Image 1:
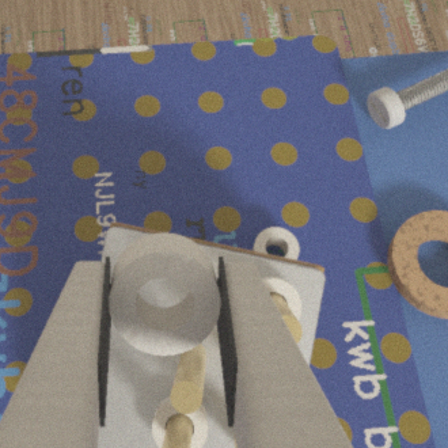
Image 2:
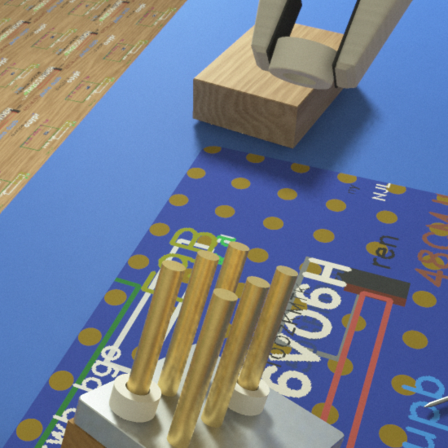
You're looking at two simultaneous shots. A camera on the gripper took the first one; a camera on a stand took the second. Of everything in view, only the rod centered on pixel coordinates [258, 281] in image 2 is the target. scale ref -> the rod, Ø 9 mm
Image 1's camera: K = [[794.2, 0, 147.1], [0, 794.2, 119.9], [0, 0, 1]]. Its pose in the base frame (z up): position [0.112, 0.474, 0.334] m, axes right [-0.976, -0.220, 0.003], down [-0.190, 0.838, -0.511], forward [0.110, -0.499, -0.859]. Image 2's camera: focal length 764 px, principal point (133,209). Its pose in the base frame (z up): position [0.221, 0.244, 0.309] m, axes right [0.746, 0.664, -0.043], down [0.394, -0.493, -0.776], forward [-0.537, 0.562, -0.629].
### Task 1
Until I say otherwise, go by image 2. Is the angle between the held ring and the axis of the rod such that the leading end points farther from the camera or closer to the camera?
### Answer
closer

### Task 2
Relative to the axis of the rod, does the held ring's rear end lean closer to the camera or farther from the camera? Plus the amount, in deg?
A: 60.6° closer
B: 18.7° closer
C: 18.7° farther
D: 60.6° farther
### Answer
C
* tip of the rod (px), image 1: (186,397)
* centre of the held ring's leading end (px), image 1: (163,281)

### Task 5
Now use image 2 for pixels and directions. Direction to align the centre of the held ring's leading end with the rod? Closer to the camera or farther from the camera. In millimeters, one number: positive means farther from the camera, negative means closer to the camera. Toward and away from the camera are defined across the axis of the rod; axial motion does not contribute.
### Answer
38.7

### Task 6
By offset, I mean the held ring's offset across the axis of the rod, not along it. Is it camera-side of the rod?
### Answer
Yes.
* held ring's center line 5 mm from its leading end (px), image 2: (304,62)

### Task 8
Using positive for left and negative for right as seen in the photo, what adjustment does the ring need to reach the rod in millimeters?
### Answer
-8.4 mm
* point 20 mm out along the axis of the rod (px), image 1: (182,416)
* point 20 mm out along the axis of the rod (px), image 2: (274,234)
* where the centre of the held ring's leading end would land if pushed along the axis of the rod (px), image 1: (184,254)
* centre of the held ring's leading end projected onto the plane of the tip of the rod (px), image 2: (222,314)
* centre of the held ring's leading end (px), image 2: (299,78)

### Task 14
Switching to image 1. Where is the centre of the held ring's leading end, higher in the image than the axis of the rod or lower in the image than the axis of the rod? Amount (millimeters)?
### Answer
39.6 mm higher

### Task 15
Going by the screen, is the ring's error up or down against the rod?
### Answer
The error is up on the screen.

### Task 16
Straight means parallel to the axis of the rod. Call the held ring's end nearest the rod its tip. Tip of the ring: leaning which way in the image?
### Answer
Left
